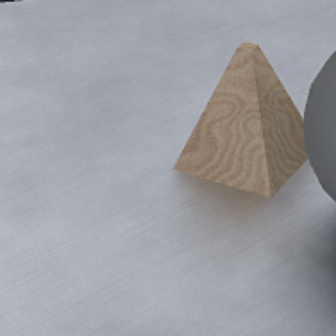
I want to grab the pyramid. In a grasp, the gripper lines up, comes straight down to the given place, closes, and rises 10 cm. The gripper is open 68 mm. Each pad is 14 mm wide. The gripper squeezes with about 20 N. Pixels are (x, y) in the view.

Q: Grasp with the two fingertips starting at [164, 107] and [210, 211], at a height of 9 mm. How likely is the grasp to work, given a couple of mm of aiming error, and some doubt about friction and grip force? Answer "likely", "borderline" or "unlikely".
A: unlikely
